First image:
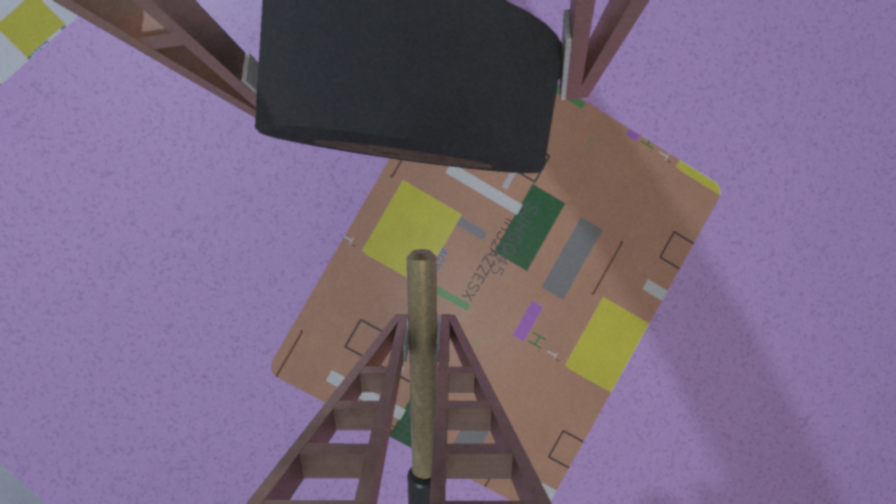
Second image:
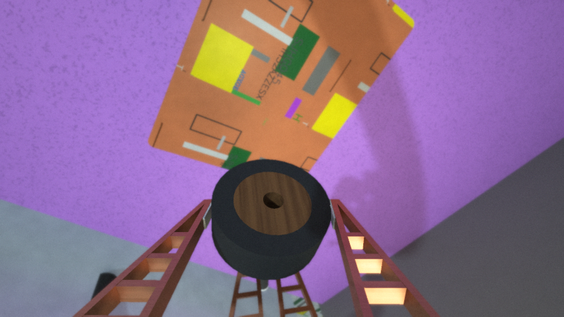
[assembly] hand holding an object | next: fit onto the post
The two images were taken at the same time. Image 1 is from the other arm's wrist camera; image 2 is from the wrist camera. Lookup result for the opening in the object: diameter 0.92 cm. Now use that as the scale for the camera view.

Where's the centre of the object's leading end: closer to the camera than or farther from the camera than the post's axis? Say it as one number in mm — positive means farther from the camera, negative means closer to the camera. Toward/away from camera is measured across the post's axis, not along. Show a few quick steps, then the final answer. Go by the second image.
The second image: leading end at [267, 226], post at [262, 206]
The first image: leading end at [405, 155], post at [421, 251]
Let g be the gap along the axis, d the offset away from the second image's camera, and s the offset to the right in the second image
s ≈ 2.4 mm
In the second image it looks -9.7 mm out along the axis: 0.53 g + 0.85 d - 0.01 s = -9.7
In the first image it looks 18.4 mm out along the axis: 0.97 g + 0.22 d - 0.04 s = 18.4
Solving: g = 25.2 mm, d = -27.1 mm
=> -27.1
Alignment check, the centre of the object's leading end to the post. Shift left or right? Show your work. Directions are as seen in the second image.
Leading end at [267, 226], post at [262, 206]
Gap along the axis ≈ 25.3 mm
Pushed straight on, it lands at [266, 248]
Its miss has a component of 4.1 px right
Scale that way ≈ 1.69 px/mm
Offset = 4.1 / 1.69 = 2.4 mm
=> Left
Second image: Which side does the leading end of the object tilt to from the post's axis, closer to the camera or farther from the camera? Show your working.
If it were straight, the object would be seen about 28° from end-on
It's seen about 34° from end-on
Its tail end leans 34 - 28 = 6° farther from the camera, so its leading end points closer to the camera
=> Closer
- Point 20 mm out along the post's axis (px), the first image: [419, 175]
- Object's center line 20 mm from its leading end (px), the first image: [417, 46]
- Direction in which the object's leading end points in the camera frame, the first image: [-0.13, 0.98, 0.15]
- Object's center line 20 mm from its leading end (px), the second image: [273, 201]
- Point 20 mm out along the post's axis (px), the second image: [262, 187]
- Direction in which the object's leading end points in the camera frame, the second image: [-0.18, 0.73, 0.66]
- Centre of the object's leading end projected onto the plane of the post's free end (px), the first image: [408, 281]
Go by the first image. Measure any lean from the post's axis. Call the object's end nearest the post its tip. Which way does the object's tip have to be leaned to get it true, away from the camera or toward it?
Away
